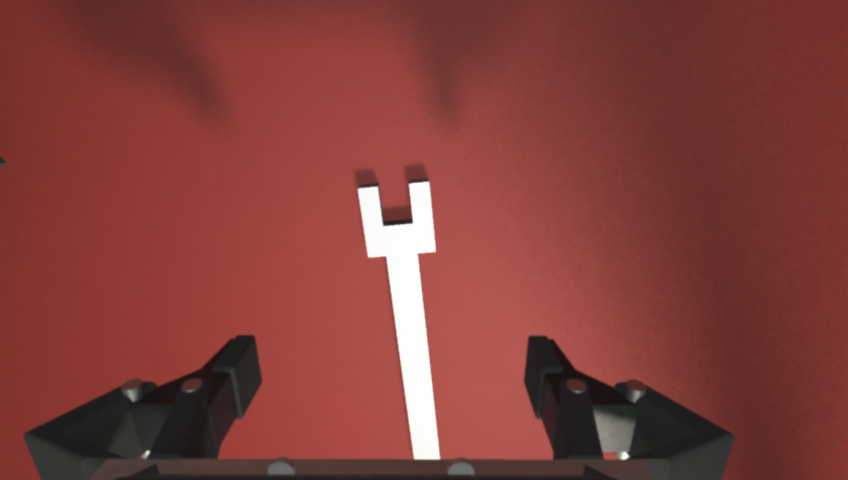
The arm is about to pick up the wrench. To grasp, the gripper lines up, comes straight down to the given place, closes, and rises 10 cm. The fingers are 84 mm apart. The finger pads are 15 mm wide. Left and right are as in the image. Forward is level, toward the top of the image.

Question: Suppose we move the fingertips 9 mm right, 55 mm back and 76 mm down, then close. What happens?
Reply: The fingers miss it, and close on air.
